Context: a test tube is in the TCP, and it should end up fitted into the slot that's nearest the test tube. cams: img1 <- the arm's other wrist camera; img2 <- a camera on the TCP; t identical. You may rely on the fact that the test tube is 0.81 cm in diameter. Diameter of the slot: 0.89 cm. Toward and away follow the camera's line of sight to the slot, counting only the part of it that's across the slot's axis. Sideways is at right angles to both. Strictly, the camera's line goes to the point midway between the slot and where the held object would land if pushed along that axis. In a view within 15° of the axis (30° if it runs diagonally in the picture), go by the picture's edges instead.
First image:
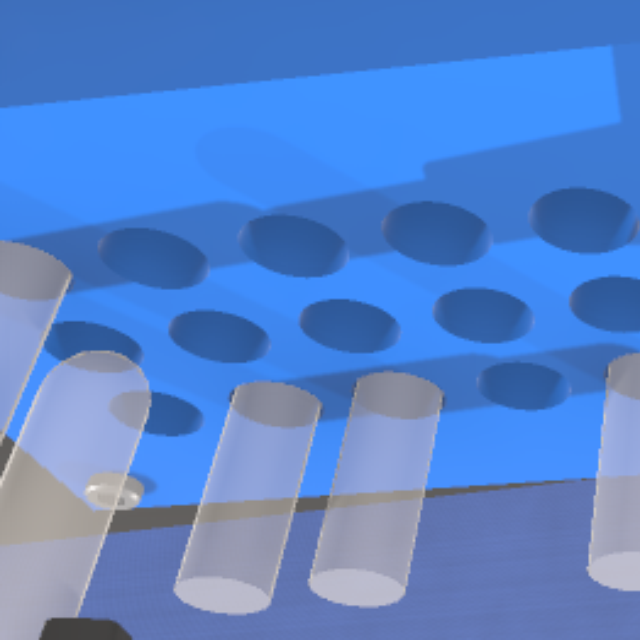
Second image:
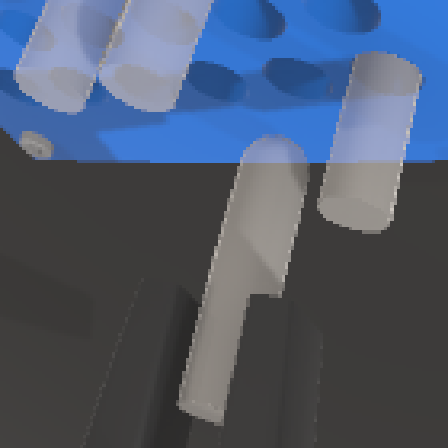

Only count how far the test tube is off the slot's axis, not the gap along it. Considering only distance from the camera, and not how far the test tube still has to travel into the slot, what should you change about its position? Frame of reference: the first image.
Move it closer to the camera
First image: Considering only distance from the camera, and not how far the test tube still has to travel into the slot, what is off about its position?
It is too far from the camera
